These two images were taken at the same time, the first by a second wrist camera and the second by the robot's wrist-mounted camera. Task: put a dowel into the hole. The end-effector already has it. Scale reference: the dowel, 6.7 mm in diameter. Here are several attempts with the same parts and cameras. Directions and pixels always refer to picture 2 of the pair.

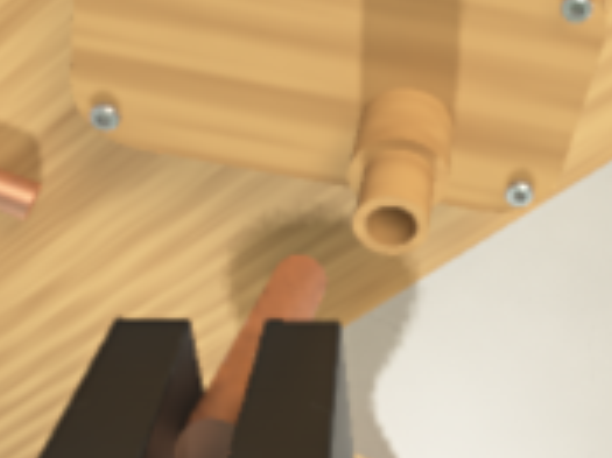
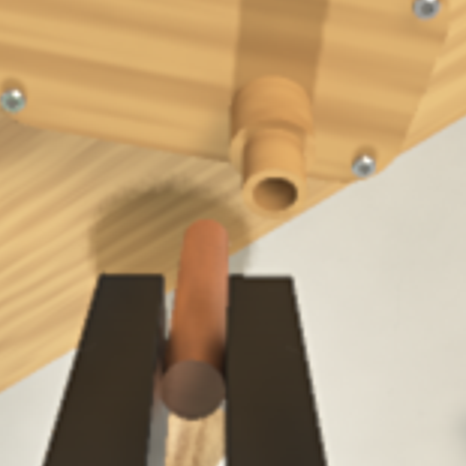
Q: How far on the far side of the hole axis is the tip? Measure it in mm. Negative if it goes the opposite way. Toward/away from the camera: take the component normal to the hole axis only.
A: -0.3
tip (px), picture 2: (206, 241)
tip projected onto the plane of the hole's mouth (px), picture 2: (208, 193)

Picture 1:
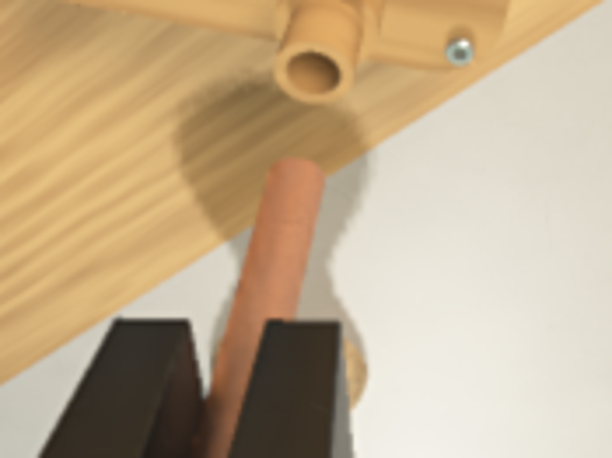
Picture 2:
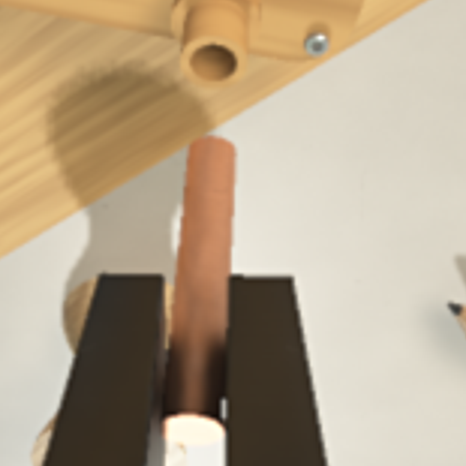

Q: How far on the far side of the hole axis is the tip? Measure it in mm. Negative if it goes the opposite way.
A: +3.7
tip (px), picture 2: (212, 151)
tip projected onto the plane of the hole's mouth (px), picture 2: (216, 82)
